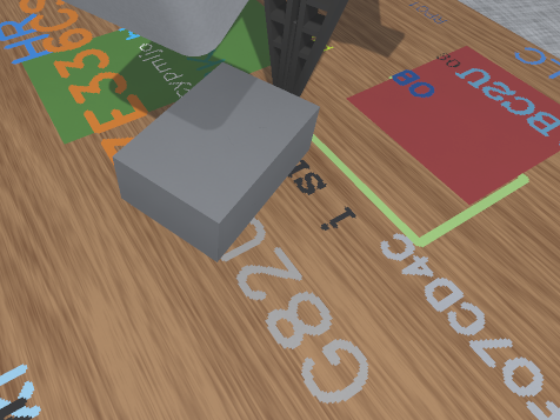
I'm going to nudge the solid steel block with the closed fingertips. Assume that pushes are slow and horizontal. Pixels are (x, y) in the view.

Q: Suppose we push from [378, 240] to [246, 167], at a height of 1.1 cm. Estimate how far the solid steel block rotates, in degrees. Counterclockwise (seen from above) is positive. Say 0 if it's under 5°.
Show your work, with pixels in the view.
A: In the view, it goes mostly left.
The center of mass is at [220, 152].
The push's line passes through the center of mass.
Pushing left, through the center of mass, slides it with almost no turn.
Answer: 0
